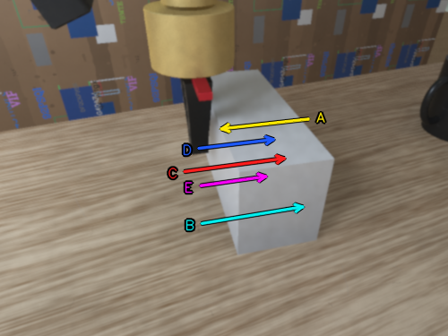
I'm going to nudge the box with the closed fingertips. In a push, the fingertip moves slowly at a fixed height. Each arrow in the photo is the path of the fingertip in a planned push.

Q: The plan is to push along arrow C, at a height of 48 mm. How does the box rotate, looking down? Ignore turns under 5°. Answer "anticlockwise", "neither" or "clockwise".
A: anticlockwise
